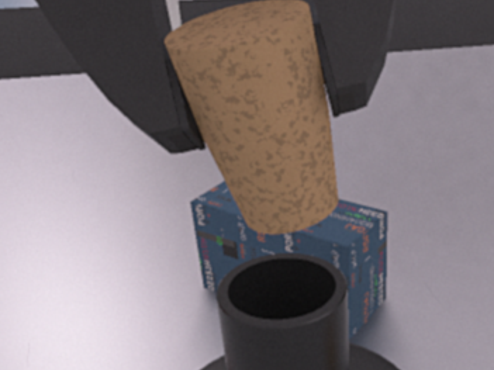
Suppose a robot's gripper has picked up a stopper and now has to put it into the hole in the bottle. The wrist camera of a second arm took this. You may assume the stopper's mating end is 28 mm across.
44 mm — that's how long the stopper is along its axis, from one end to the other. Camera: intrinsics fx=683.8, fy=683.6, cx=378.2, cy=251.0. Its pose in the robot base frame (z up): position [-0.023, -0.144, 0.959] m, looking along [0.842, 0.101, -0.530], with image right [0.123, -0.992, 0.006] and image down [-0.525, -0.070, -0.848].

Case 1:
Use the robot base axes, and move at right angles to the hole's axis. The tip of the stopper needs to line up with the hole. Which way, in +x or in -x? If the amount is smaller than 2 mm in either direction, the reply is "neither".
+x

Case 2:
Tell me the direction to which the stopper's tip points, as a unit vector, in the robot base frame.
[0.07, -0.18, -0.98]

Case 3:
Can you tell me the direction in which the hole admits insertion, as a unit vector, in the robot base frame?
[0.00, 0.00, -1.00]

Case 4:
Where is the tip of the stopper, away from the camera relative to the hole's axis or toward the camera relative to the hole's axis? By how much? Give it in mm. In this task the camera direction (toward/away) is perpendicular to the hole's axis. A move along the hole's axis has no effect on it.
5.5 mm toward

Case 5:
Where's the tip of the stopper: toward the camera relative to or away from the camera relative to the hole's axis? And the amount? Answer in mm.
5.5 mm toward

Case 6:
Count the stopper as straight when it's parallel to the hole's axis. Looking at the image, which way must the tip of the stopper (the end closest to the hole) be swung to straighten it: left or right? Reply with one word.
left

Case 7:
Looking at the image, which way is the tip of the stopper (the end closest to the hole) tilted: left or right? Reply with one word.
right

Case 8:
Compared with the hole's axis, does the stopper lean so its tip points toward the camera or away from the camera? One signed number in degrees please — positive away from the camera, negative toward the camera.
1

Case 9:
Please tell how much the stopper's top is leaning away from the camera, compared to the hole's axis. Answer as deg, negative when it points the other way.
-1
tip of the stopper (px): (291, 207)
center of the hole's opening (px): (282, 286)
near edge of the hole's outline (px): (284, 319)
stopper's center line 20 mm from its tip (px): (269, 130)
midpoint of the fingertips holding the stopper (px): (265, 123)
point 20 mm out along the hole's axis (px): (276, 220)
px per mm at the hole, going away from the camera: 2.2
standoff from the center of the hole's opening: 26.5 mm
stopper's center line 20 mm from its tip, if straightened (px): (286, 127)
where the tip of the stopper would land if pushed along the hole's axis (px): (298, 297)
